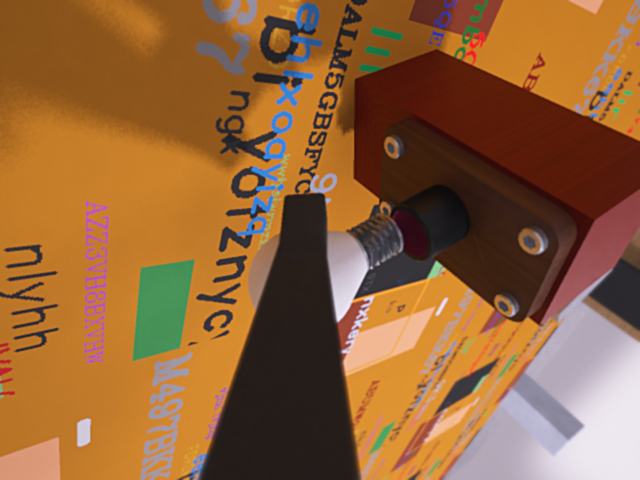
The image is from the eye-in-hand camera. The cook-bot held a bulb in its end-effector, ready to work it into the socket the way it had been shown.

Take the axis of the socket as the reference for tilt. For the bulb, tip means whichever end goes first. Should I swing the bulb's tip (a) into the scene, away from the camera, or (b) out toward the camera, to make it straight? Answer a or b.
a
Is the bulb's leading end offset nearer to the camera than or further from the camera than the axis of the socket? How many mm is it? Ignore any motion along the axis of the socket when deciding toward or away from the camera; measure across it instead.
Further, 5 mm
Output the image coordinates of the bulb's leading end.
(389, 232)
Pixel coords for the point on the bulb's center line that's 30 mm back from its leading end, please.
(292, 287)
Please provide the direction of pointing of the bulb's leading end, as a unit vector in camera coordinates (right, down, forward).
[0.82, -0.45, 0.35]
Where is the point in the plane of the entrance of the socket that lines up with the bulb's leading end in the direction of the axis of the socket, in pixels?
(394, 229)
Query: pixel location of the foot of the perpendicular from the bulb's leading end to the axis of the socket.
(403, 236)
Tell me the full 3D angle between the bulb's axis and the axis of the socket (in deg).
2°
